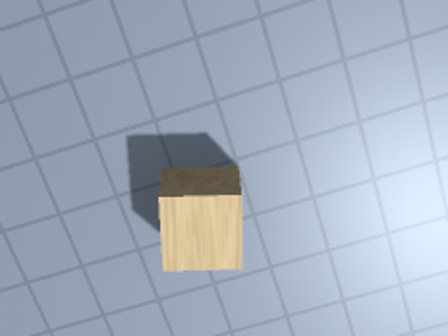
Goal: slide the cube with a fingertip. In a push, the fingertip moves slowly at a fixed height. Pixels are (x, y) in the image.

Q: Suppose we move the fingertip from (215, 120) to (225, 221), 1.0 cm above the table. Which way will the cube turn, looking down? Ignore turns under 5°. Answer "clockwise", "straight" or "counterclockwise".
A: clockwise

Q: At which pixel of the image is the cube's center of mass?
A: (201, 217)
